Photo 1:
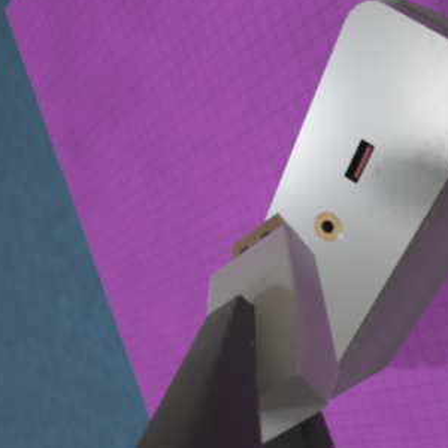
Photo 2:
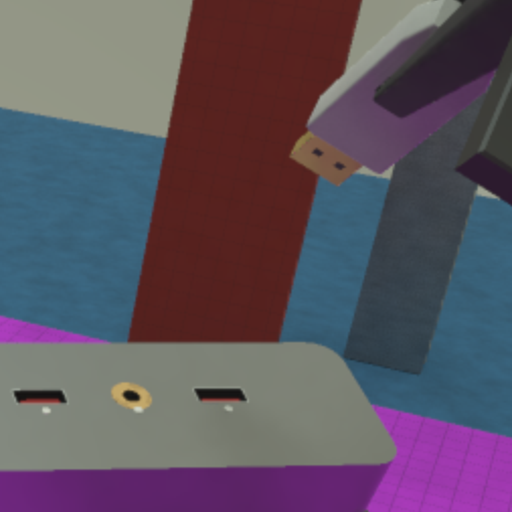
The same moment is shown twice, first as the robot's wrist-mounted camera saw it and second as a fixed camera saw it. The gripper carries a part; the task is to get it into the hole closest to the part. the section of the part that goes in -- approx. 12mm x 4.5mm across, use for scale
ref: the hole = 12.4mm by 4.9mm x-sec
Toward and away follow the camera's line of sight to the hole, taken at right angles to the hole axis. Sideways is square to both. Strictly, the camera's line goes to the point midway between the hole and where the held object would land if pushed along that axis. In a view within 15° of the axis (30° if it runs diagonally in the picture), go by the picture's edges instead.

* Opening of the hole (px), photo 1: [359, 161]
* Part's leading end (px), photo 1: [261, 236]
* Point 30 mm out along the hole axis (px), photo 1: [320, 182]
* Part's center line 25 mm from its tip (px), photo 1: [265, 306]
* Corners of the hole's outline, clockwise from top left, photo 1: [361, 137], [375, 146], [356, 184], [343, 176]
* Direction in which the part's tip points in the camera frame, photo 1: [-0.09, -0.62, 0.78]
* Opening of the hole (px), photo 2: [220, 395]
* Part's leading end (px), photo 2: [317, 164]
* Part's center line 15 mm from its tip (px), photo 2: [358, 128]
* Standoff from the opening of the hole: 66 mm
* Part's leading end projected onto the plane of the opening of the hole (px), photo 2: [216, 404]
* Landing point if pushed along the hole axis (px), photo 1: [365, 174]
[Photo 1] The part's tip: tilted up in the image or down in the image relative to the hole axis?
Up
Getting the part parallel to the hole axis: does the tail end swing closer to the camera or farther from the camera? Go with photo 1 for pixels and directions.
Farther
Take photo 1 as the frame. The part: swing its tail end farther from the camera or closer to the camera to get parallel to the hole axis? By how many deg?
20.4° farther
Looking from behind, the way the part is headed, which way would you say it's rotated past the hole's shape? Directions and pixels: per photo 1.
Clockwise.
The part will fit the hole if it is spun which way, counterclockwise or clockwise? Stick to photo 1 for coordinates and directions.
counterclockwise
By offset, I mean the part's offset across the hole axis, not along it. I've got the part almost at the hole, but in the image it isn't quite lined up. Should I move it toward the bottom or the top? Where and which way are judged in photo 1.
top
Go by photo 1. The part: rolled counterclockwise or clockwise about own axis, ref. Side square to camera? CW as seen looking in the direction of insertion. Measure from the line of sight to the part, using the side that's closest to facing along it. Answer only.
Counterclockwise
